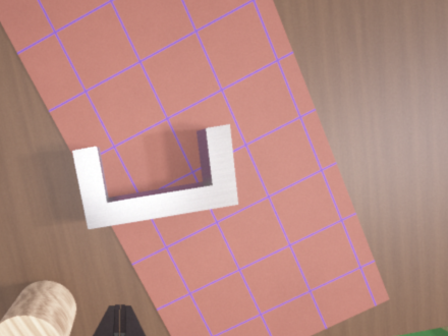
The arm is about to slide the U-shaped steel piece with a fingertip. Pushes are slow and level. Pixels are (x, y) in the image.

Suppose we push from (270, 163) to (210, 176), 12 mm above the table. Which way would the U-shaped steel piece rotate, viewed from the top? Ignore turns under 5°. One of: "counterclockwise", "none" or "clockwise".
none
